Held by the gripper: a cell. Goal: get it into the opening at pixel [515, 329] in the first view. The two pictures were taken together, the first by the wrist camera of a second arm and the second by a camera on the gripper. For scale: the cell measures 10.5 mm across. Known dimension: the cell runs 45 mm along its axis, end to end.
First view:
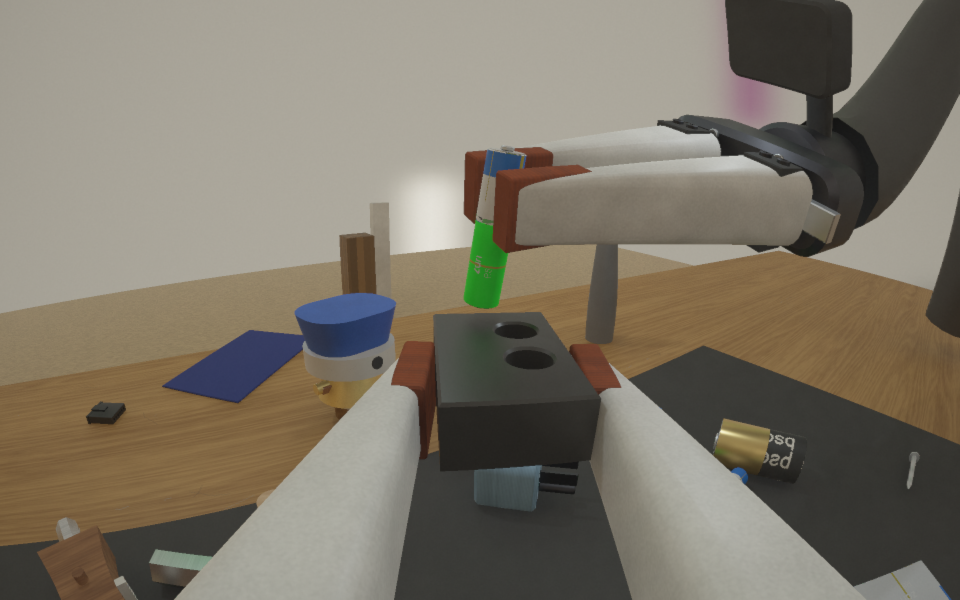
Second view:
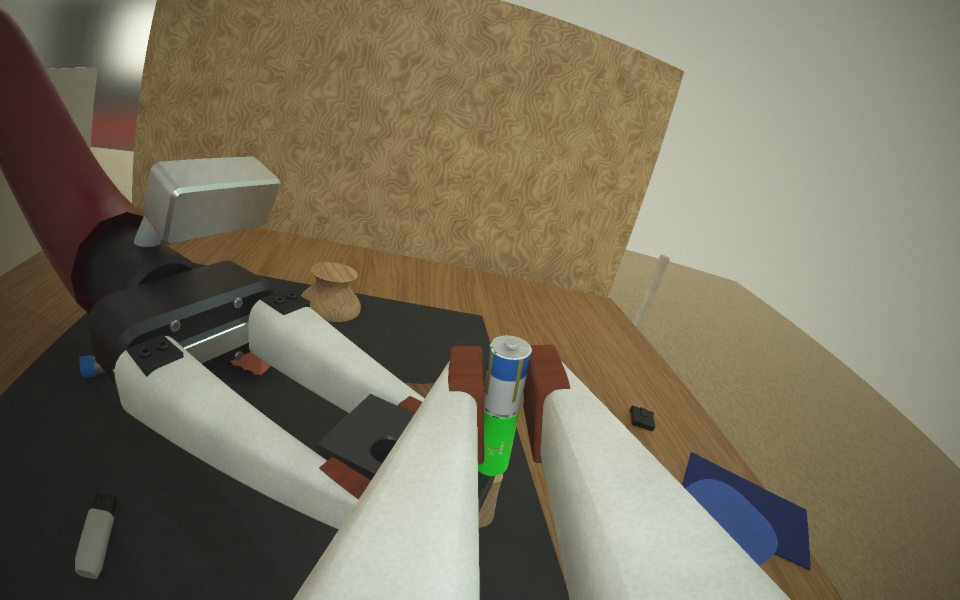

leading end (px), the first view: (480, 301)
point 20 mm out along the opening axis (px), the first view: (519, 257)
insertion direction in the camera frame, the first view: [-0.02, 0.95, 0.31]
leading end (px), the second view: (490, 463)
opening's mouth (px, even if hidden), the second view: (441, 473)
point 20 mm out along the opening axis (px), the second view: (454, 424)
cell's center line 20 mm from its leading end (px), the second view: (499, 416)
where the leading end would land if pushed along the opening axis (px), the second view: (487, 472)
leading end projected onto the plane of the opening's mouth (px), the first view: (480, 314)

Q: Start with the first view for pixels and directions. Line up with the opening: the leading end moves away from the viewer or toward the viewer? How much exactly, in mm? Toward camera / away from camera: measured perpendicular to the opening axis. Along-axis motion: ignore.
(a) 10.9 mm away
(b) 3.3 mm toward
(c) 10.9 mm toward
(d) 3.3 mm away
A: c

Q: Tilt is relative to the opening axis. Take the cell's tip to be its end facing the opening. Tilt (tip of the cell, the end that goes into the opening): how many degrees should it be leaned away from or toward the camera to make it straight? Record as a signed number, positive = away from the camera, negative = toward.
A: -4°

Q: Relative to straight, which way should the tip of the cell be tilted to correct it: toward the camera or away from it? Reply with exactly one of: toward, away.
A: toward

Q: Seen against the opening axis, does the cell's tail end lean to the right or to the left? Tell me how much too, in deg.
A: 8° right

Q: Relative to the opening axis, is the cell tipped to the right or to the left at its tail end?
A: right

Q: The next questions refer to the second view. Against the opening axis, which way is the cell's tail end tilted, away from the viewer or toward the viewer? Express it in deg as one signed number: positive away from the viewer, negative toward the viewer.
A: -6

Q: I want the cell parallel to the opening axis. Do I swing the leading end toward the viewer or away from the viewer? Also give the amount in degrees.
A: 6° toward
